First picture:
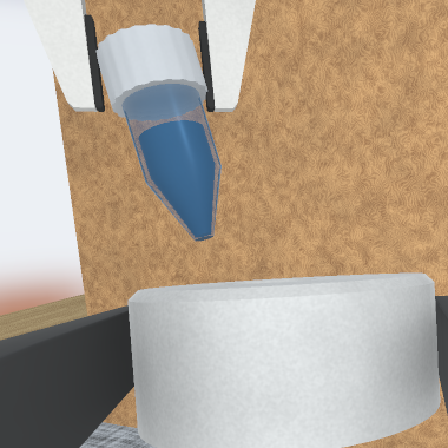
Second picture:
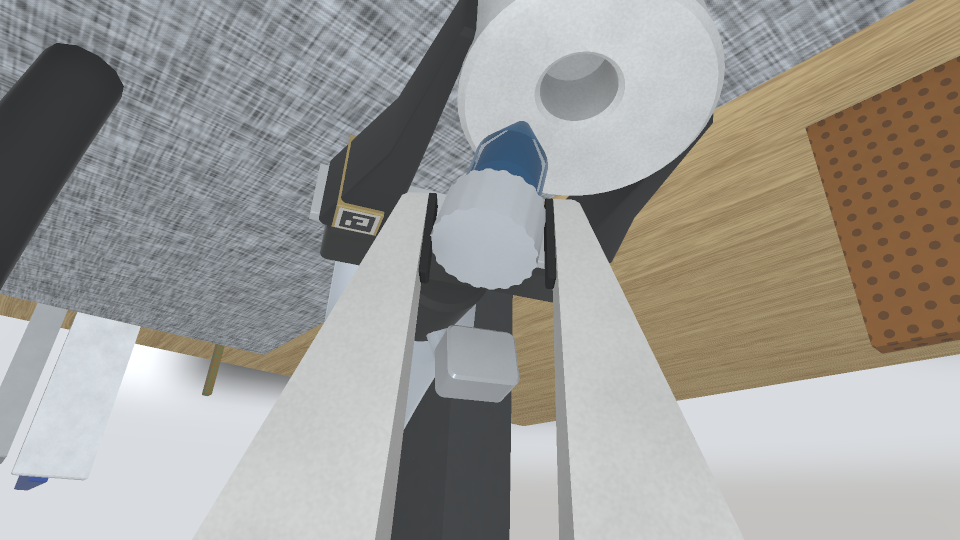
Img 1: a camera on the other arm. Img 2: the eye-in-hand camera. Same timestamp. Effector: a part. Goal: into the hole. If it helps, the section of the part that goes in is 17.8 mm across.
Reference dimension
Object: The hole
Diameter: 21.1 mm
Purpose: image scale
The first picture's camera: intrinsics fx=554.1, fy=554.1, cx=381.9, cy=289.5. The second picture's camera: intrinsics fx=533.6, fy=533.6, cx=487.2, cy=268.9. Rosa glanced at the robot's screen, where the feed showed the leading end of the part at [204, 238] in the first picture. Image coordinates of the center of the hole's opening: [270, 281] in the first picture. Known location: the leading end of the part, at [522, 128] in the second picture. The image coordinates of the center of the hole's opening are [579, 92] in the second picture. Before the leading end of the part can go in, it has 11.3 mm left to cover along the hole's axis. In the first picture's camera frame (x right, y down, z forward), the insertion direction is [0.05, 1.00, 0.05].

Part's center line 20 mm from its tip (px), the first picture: [179, 158]
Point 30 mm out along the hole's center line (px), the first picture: [263, 162]
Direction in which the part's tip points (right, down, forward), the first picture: [0.30, 0.95, 0.00]
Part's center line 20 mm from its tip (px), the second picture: [508, 173]
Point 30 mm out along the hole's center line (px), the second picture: [592, 170]
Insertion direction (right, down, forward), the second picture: [0.00, -0.81, 0.59]
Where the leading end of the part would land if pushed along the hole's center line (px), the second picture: [520, 101]
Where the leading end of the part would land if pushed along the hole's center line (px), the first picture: [207, 285]
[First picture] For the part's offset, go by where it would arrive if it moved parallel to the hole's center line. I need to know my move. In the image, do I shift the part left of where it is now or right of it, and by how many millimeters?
Right of it, 15.2 mm
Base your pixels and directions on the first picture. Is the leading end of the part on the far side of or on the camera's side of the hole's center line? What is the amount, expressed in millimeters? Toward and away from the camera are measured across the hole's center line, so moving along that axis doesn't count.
4.7 mm to the camera's side
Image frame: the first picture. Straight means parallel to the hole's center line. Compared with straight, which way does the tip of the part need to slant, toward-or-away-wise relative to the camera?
Away from the camera
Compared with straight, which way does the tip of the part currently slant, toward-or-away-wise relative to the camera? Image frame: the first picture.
Toward the camera
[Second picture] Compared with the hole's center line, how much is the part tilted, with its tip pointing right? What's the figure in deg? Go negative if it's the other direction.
10
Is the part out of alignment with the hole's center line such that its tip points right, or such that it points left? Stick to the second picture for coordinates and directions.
Right
